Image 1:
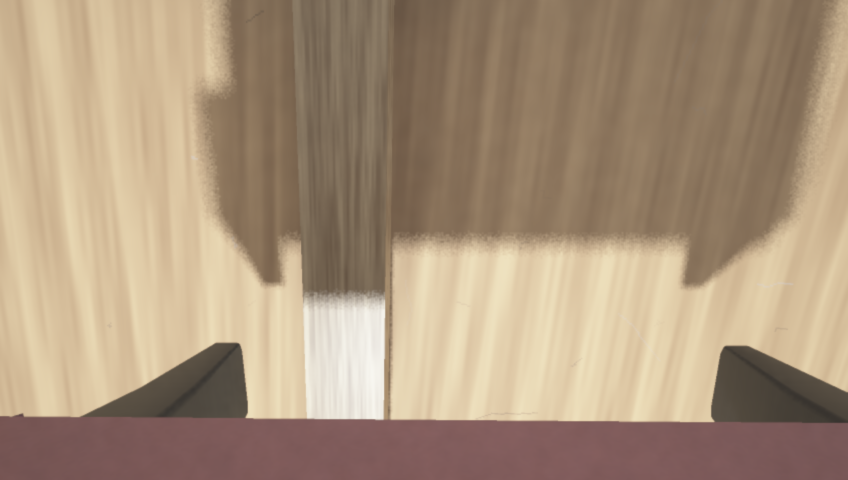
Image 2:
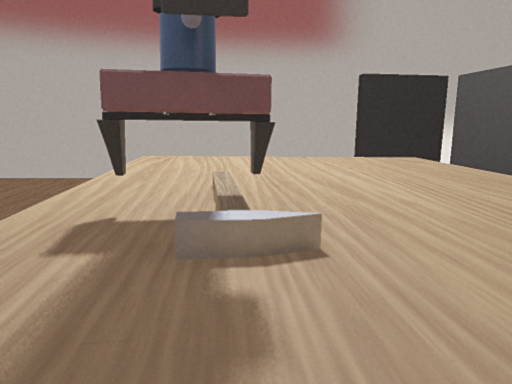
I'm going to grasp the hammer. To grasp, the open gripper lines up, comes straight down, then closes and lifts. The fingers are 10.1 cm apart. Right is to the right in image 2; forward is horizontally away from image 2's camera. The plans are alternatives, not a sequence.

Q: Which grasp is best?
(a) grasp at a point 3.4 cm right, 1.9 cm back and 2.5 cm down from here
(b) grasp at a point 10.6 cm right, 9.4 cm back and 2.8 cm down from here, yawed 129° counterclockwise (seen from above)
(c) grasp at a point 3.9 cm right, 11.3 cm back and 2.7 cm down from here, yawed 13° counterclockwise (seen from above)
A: (a)
